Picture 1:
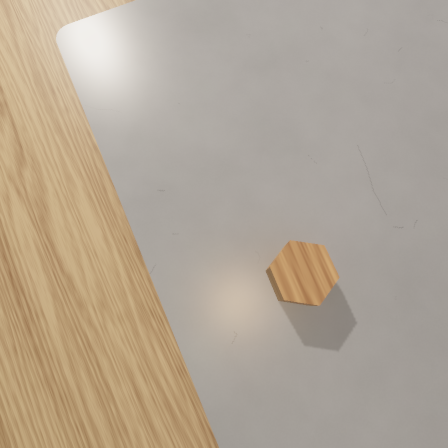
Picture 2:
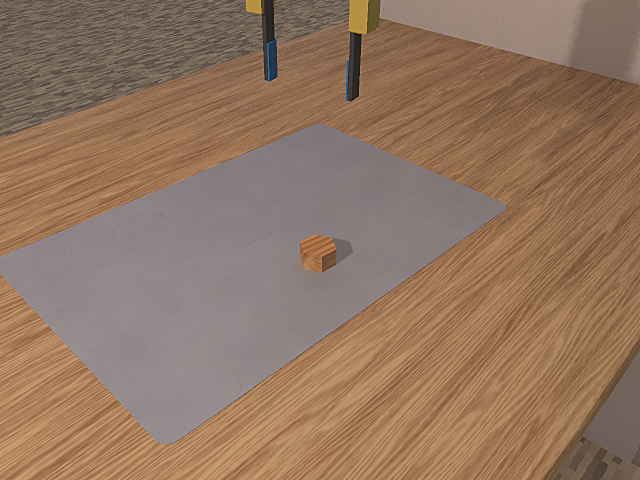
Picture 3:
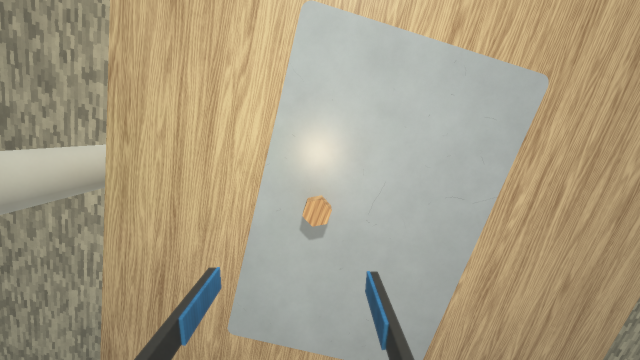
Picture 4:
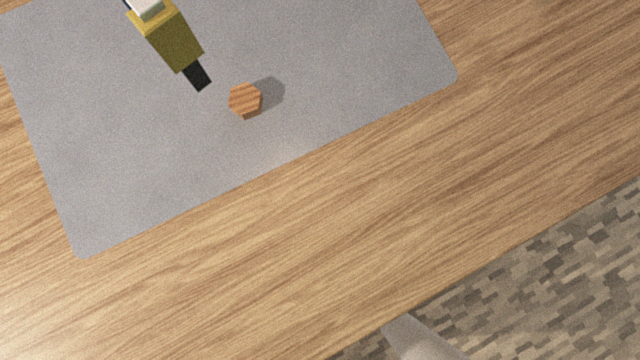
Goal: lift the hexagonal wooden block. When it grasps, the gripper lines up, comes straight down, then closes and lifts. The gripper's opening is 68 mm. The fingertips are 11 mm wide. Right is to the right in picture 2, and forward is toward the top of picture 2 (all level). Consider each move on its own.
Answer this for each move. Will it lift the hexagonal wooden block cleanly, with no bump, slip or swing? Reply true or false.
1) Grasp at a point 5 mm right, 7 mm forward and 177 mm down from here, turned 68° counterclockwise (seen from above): false
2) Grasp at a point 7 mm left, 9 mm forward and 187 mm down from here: false
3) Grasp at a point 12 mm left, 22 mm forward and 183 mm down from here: false
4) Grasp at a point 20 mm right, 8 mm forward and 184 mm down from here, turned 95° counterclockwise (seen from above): false
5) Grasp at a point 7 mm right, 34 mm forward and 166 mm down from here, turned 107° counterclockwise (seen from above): false
